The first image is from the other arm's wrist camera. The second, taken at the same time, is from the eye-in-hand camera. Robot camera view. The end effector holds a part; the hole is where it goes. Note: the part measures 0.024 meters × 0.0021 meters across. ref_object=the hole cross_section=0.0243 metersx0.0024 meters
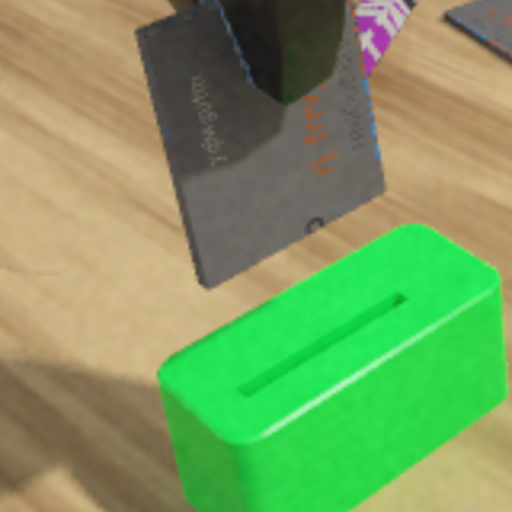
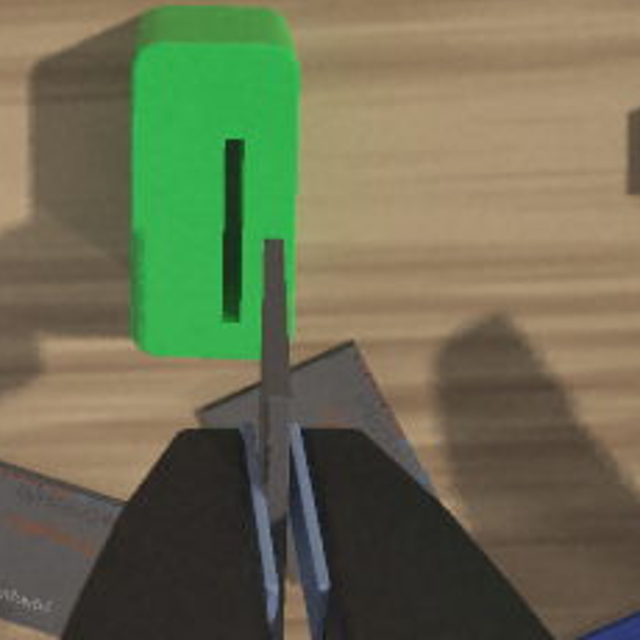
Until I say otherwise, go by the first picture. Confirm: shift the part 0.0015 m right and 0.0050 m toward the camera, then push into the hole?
No. That move goes the wrong way. Swing the part's rear end 2° right, pivoting on its leading end. Shift the part 0.0015 m right and 0.0050 m away from the camera. Then guide it straight in.
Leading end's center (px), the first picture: [296, 236]
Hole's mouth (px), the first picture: [325, 342]
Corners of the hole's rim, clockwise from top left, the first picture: [234, 389], [397, 291], [409, 299], [246, 398]
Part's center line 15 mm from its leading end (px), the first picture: [273, 126]
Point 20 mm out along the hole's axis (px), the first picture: [306, 212]
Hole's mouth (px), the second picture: [233, 232]
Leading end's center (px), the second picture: [270, 339]
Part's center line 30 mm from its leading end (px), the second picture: [274, 509]
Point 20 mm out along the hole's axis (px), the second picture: [238, 304]
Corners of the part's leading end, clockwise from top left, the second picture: [264, 237], [283, 237], [277, 437], [258, 436]
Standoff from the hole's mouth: 0.0204 m
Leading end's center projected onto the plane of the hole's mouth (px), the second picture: [261, 261]
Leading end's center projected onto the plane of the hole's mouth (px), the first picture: [317, 371]
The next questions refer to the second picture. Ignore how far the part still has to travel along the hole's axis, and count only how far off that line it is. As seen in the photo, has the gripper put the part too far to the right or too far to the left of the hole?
It has put it too far to the right.
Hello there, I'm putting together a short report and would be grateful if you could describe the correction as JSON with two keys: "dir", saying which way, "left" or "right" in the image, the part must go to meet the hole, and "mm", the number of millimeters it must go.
{"dir": "left", "mm": 3.2}
